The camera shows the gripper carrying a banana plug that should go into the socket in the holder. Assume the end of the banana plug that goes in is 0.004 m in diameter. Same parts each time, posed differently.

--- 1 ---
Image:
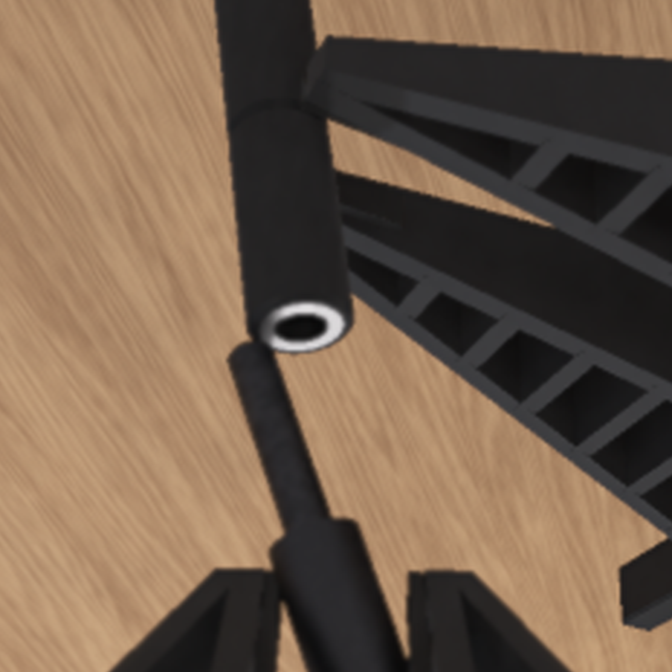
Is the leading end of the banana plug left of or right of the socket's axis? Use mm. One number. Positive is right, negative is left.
-4.5

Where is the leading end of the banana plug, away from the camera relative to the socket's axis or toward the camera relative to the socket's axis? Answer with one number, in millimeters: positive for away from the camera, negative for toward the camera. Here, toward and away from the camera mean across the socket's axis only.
1.8

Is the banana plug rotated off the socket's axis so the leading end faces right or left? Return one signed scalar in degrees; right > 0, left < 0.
-11

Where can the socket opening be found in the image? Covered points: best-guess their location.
(301, 327)

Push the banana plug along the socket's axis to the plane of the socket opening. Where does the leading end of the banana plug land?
(247, 345)

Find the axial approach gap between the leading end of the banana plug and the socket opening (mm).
0.4 mm

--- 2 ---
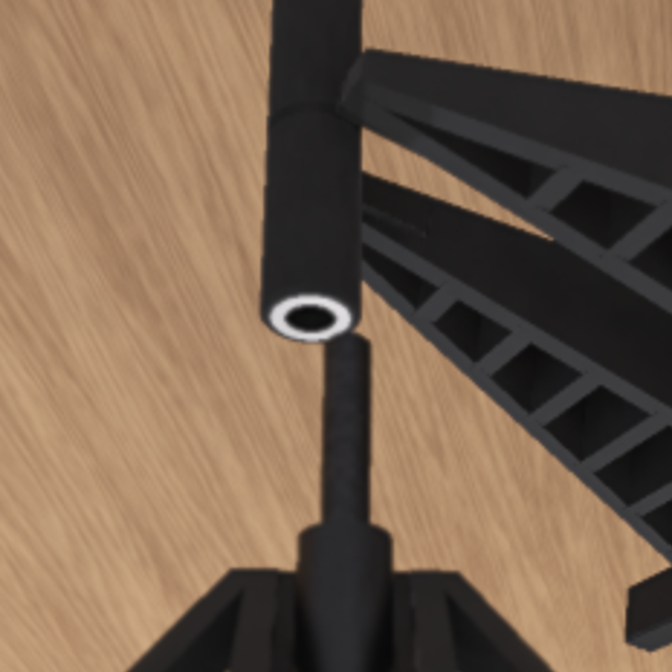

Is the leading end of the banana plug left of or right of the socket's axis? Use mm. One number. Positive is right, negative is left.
3.1

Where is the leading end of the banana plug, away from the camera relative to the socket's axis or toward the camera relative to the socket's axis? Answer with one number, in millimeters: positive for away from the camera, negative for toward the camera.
-3.6

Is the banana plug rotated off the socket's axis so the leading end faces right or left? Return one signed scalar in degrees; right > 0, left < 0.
0

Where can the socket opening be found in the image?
(310, 318)

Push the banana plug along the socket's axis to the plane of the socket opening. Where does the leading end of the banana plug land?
(348, 295)

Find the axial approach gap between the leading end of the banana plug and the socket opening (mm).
4.3 mm

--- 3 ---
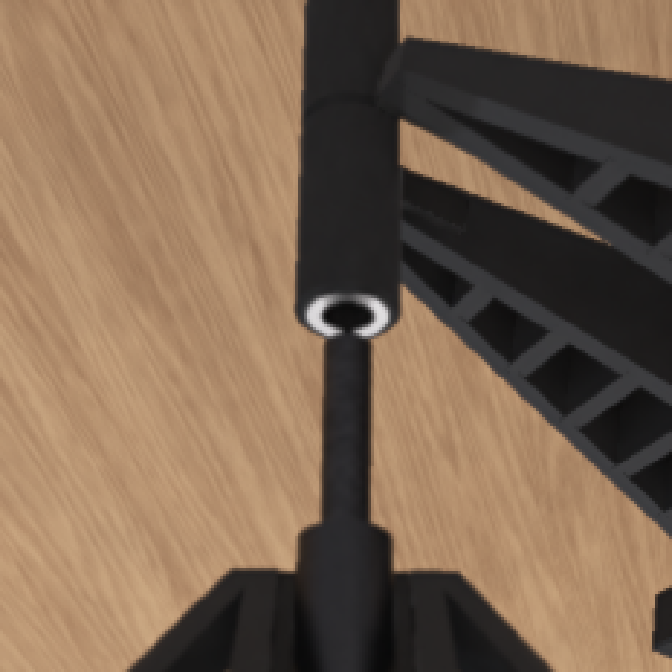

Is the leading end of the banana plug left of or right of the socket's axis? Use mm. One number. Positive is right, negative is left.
0.0

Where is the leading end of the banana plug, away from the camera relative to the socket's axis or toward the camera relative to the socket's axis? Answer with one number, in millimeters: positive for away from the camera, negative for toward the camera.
0.0

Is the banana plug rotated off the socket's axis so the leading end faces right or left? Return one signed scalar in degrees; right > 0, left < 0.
0

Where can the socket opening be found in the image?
(348, 316)

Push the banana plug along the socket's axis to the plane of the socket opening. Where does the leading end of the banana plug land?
(348, 316)

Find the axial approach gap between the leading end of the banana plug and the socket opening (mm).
2.3 mm

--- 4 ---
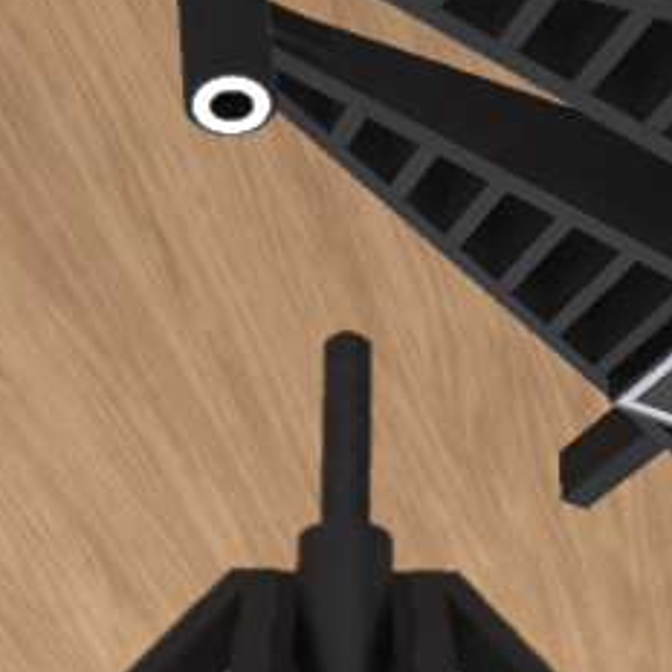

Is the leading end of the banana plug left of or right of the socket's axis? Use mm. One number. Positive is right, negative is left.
8.0

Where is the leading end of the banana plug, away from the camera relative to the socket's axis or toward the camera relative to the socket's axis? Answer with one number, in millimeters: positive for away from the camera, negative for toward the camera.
-1.9

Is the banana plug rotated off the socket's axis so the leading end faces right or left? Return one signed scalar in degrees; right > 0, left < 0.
7

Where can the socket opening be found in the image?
(231, 105)

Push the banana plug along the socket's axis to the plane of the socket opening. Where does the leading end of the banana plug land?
(315, 83)

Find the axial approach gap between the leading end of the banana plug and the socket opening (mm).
29.0 mm

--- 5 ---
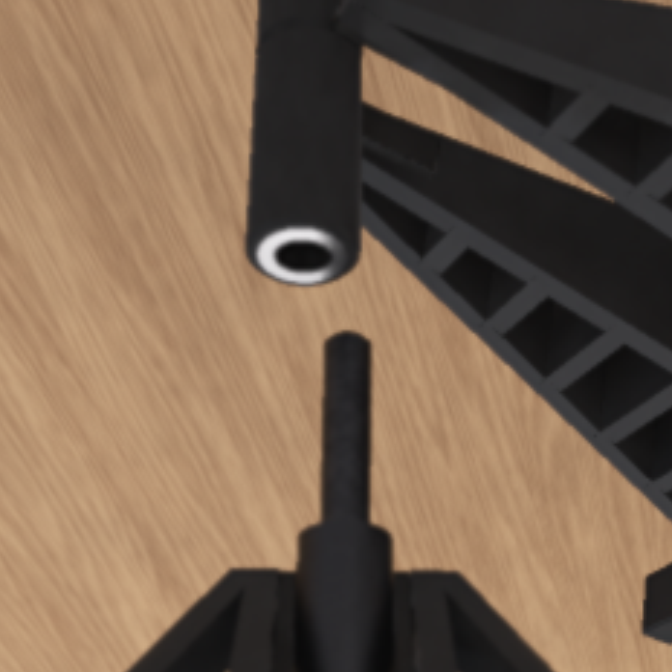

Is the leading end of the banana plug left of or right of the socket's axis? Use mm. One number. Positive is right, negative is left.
3.7

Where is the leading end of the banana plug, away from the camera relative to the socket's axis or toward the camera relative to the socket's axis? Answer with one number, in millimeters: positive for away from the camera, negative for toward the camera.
9.3

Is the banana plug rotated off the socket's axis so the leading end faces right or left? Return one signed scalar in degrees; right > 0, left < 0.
0

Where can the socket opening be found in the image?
(302, 256)

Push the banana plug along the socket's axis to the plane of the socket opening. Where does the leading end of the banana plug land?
(347, 323)

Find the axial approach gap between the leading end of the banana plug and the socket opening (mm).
1.5 mm

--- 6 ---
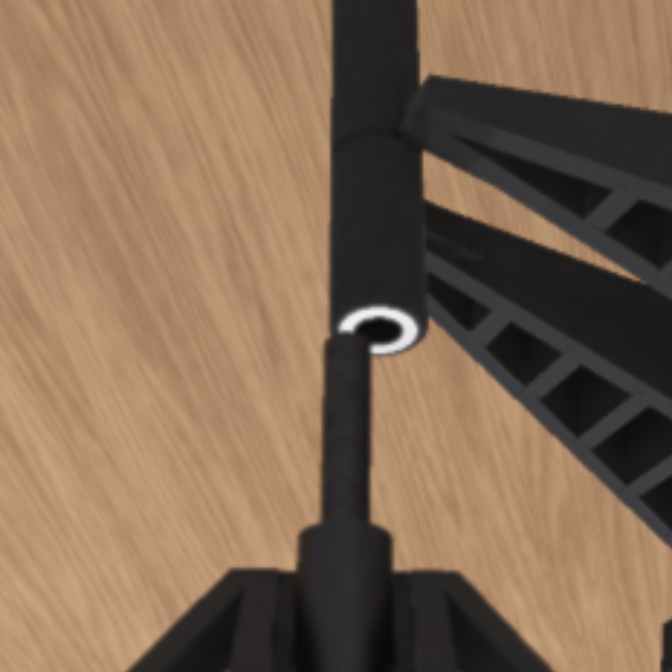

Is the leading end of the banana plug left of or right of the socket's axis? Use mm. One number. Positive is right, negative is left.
-2.6

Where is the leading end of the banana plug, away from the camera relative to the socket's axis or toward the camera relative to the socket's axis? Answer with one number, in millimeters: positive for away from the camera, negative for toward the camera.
-6.6

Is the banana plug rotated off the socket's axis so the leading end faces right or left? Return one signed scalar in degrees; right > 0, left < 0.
1

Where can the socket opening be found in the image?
(378, 330)

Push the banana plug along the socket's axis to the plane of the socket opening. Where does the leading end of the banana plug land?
(347, 285)

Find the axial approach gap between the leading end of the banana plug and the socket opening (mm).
5.6 mm

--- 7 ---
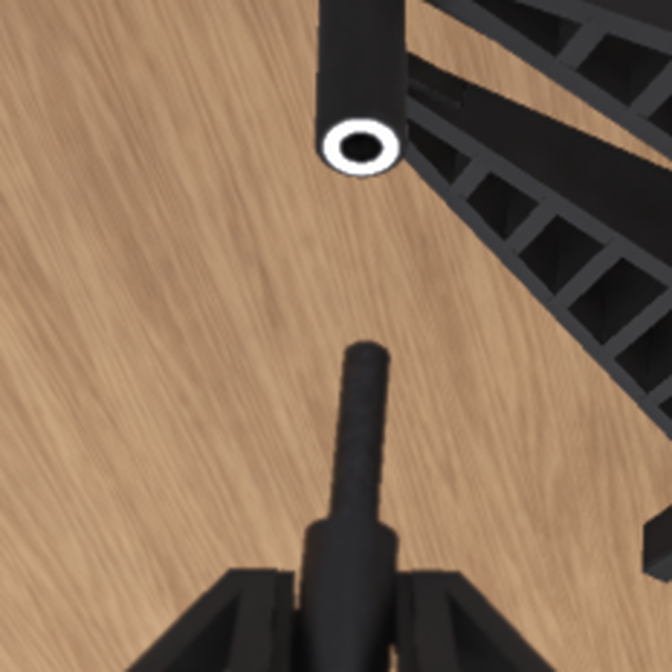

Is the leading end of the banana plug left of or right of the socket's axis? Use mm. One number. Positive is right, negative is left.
0.7

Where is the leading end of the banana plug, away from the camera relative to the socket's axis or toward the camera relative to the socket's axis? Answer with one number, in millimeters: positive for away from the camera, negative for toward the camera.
-2.2

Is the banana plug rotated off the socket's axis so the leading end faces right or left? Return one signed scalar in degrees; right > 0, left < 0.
4

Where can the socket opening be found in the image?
(361, 147)

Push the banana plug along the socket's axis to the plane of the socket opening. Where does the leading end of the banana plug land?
(368, 130)

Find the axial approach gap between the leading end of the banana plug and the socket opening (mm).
25.4 mm

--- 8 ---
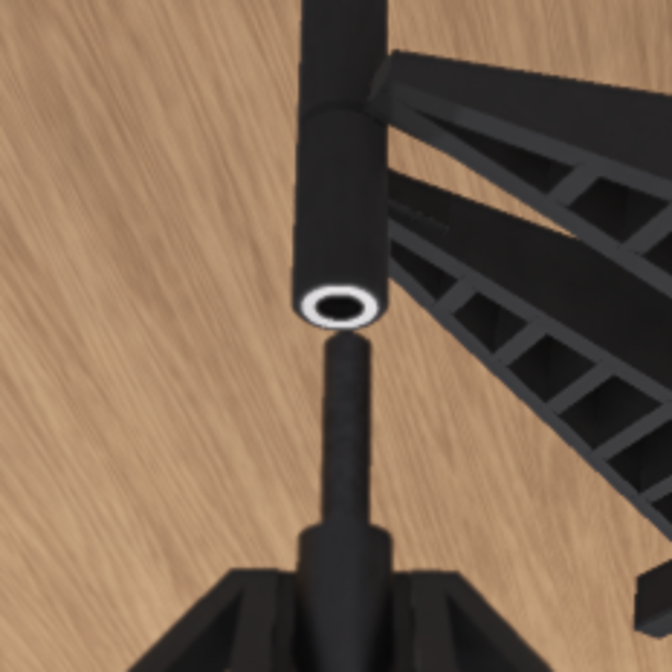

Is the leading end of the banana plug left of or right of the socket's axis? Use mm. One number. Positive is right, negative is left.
0.7

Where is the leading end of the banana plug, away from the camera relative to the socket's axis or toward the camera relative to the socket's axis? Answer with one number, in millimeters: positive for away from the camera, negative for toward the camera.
-7.8

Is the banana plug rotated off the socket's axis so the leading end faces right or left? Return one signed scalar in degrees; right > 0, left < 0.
0

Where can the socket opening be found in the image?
(339, 307)

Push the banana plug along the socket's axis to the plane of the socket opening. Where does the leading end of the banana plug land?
(348, 256)

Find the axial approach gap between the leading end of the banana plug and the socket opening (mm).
8.3 mm
